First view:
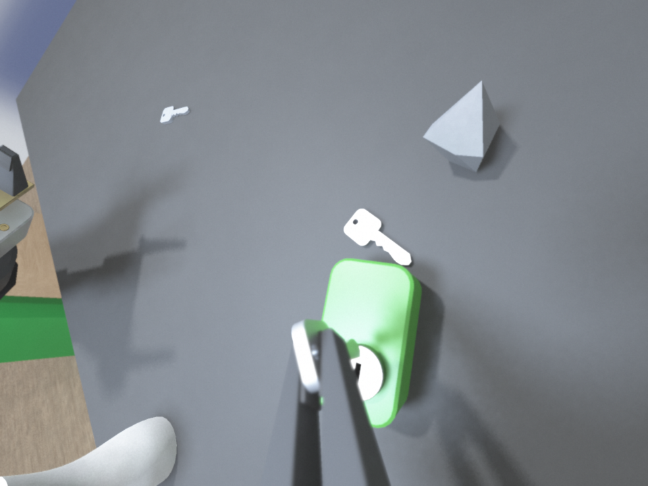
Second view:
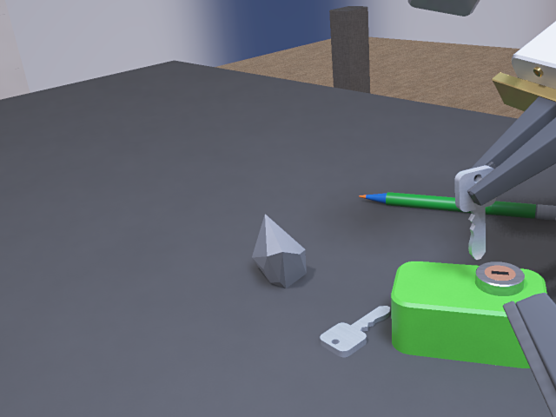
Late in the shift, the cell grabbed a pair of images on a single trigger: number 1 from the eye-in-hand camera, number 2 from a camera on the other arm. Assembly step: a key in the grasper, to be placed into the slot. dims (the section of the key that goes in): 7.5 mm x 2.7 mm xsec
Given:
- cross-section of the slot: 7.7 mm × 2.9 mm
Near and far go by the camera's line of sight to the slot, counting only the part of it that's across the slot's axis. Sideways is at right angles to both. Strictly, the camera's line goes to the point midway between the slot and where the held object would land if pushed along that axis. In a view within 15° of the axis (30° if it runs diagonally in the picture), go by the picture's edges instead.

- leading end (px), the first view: (356, 348)
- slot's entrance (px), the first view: (357, 372)
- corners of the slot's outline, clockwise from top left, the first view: (355, 361), (362, 363), (358, 383), (352, 380)
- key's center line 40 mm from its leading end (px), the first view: (310, 354)
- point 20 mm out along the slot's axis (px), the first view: (338, 382)
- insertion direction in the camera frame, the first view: [0.44, 0.24, 0.87]
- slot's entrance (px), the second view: (499, 273)
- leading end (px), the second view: (476, 258)
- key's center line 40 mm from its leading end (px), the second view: (475, 177)
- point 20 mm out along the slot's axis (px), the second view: (502, 234)
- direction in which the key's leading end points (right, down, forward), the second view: [0.15, 0.91, 0.39]
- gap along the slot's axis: 6.9 mm
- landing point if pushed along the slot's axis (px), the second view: (476, 271)
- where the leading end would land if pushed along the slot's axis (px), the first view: (361, 346)

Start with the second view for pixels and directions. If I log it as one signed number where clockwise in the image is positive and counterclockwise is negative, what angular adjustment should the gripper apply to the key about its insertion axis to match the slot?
33°

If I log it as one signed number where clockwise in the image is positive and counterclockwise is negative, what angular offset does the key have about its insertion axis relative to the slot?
-33°

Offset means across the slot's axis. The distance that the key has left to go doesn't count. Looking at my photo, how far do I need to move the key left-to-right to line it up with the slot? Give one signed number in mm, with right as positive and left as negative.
+10.4 mm

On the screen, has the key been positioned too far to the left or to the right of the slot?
It has been positioned too far to the left.

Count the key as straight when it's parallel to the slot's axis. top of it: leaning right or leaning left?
left
